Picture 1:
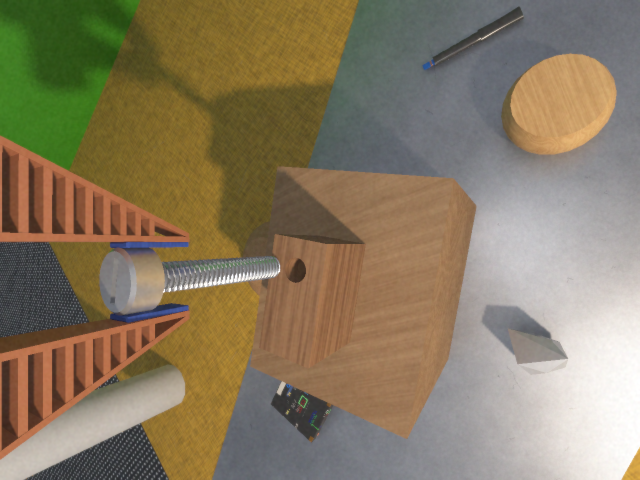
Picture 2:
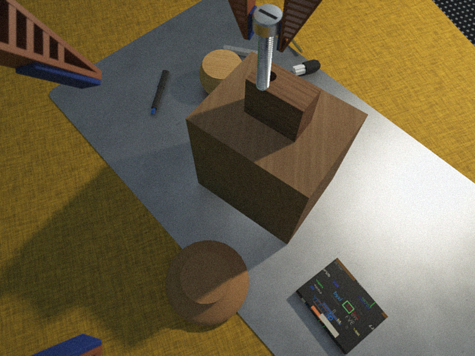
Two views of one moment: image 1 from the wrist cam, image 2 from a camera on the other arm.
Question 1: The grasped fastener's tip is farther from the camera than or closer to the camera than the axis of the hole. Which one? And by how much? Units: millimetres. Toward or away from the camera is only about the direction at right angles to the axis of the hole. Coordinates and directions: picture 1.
12 mm farther
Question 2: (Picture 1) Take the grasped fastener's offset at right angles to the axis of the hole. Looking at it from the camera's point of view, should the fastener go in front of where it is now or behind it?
front
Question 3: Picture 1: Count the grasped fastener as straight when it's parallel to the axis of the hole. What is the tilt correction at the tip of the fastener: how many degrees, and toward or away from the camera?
3° away from the camera
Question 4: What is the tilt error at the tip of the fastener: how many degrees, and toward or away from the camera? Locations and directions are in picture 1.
3° toward the camera
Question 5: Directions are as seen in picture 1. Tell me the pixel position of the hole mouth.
x=295, y=270
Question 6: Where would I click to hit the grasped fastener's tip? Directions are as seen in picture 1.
x=272, y=266
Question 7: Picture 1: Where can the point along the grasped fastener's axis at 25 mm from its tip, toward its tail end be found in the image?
x=230, y=270
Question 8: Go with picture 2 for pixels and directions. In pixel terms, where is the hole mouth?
x=269, y=76
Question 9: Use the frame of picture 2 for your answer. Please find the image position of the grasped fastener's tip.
x=262, y=85
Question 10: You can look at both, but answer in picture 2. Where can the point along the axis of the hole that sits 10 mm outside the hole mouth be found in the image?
x=270, y=67
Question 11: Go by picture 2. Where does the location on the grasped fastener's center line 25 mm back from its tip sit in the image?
x=264, y=63
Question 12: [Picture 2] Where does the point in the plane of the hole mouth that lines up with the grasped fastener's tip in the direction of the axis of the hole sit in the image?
x=262, y=86
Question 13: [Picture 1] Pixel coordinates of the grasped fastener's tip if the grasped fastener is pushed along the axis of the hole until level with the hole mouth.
x=273, y=266
